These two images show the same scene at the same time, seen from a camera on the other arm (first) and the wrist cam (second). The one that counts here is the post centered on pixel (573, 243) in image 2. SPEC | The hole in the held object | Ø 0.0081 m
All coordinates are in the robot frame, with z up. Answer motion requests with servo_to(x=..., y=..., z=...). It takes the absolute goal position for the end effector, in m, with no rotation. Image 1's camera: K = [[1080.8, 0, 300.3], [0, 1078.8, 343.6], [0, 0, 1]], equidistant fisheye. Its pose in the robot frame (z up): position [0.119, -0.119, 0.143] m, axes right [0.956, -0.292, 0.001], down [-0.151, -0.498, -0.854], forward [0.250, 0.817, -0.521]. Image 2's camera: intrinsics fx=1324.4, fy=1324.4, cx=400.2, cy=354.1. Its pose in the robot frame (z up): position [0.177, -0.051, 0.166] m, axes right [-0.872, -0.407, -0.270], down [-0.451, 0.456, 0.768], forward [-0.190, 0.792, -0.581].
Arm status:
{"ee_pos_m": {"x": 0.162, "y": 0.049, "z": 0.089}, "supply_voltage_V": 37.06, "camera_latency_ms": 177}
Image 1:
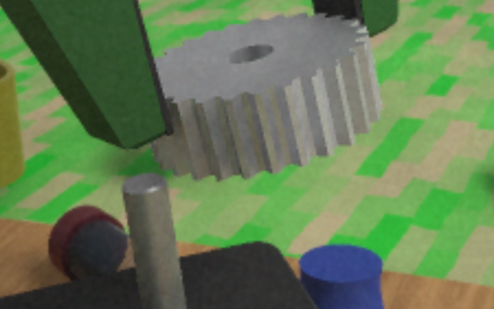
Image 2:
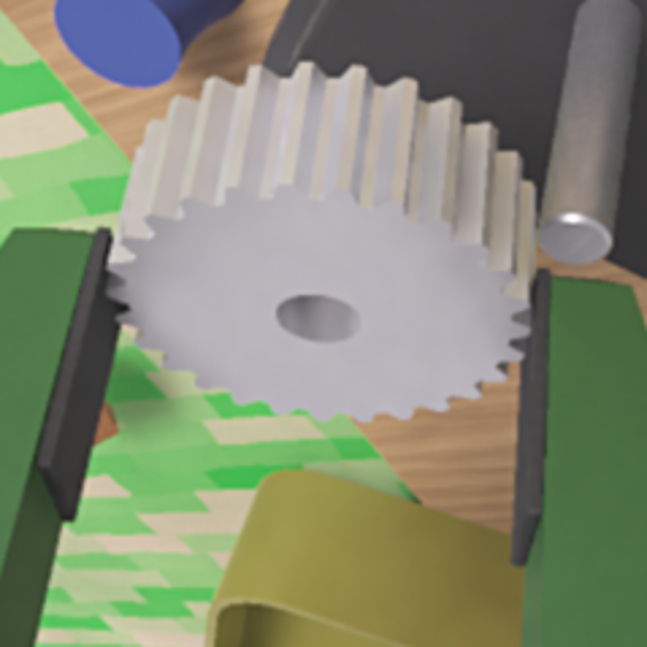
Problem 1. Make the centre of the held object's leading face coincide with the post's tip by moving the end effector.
servo_to(x=0.140, y=0.042, z=0.084)
